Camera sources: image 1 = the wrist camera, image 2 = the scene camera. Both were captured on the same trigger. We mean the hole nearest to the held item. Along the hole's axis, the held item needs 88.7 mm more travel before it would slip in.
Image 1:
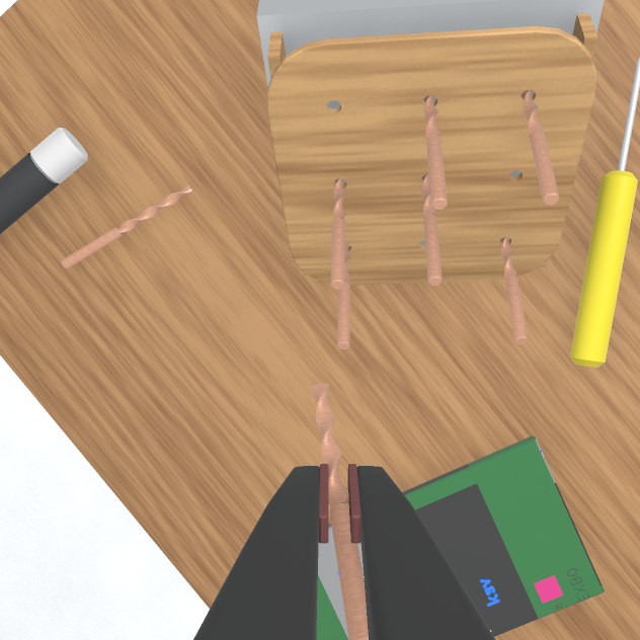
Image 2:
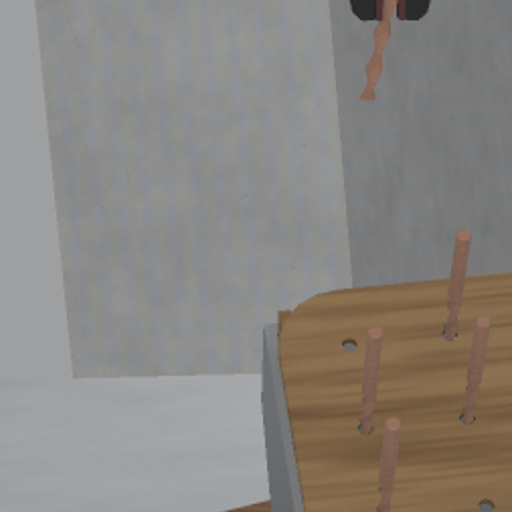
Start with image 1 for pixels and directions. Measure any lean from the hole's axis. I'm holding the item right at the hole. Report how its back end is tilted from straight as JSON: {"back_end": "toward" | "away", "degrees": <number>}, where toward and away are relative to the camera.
{"back_end": "toward", "degrees": 12}
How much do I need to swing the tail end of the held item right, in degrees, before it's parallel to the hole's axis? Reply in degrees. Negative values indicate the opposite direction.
-8
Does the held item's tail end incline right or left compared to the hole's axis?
Right
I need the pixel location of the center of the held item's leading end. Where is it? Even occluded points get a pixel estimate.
(320, 386)
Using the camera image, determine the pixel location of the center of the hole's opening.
(334, 107)
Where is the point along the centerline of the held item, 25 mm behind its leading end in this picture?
(337, 490)
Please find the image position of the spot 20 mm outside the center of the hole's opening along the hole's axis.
(332, 156)
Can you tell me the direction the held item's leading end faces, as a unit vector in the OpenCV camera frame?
[-0.12, -0.67, 0.73]
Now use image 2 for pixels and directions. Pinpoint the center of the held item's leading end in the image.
(367, 98)
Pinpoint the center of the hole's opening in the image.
(349, 344)
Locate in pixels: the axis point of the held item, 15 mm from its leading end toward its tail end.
(380, 39)
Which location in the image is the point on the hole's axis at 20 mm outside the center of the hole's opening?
(353, 295)
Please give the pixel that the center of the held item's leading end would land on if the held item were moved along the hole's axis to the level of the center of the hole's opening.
(346, 343)
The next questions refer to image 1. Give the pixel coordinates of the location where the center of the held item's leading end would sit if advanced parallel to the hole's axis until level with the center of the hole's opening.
(331, 106)
